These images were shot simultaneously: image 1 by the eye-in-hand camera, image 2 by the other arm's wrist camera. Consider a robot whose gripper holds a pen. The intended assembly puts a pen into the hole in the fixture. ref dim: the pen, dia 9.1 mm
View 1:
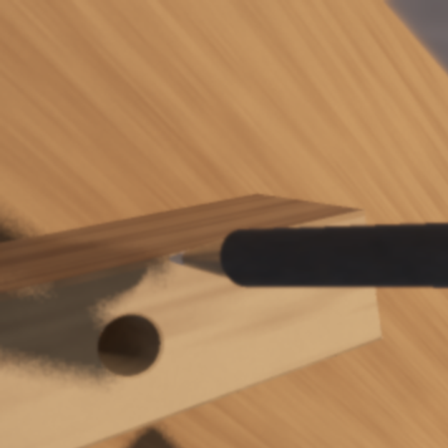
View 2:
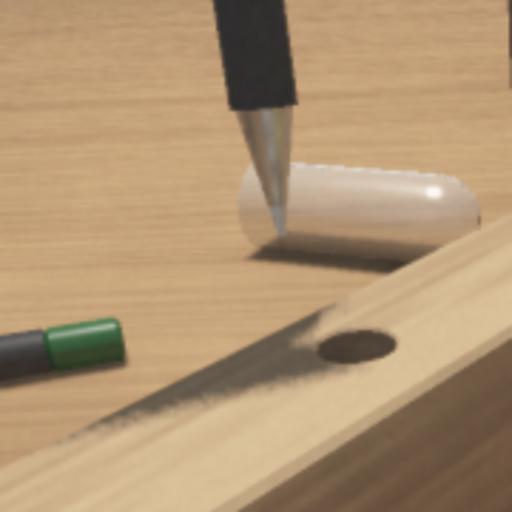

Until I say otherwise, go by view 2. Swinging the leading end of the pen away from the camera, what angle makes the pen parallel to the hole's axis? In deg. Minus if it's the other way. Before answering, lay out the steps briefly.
Leading end at (282,236)
20 mm back along its center line: (260,85)
If it were straight, that would be at (261,88)
The difference has a component of 5.4 px further from the camera
At about 1.72 px/mm, that's 5.4 / 1.72 = 3.1 mm
Its tail end leans asin(3.1 / 20) = 9° that way, so its leading end points nearer to the camera
=> 9
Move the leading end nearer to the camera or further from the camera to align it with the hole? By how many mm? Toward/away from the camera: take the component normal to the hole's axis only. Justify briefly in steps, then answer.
View 2: leading end at (282,236), hole at (356,344)
View 1: leading end at (171,259), hole at (131,346)
Let g be the gap along the axis, d the offset away from view 2's camera, and s the offset to the right in view 2
s ≈ -8.1 mm
In view 2 it looks 15.9 mm out along the axis: 0.91 g + 0.42 d + 0.01 s = 15.9
In view 1 it looks -15.4 mm across the axis (down is positive): -0.98 d + 0.18 s = -15.4
Solving: g = 11.0 mm, d = 14.2 mm
=> nearer, 14.2 mm
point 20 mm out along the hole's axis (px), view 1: (202,366)
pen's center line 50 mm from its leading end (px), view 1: (406,255)
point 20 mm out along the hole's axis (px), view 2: (339,199)
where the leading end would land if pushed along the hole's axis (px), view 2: (292,309)
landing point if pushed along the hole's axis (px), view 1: (132,251)
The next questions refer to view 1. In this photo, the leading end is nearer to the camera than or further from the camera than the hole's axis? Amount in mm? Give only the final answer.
nearer, 4.2 mm
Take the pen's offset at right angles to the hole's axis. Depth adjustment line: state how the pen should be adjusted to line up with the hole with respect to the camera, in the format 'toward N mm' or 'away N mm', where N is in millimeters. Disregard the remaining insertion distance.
away 4.2 mm
